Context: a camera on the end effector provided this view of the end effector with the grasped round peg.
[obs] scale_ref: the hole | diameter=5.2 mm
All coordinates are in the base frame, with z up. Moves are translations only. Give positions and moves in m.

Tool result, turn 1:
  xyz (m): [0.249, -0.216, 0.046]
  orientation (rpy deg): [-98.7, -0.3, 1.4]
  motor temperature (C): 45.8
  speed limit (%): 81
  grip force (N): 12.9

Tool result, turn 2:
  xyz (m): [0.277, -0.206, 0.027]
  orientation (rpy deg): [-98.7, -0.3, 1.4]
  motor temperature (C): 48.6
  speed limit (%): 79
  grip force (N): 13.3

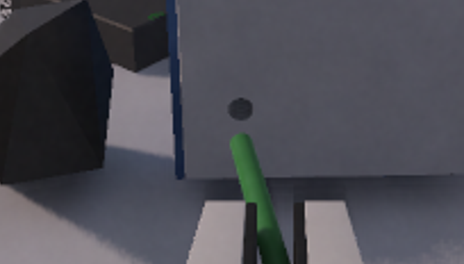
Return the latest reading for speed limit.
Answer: 79%

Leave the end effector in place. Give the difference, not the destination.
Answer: [0.000, 0.000, 0.000]

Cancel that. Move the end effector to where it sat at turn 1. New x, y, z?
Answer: [0.249, -0.216, 0.046]
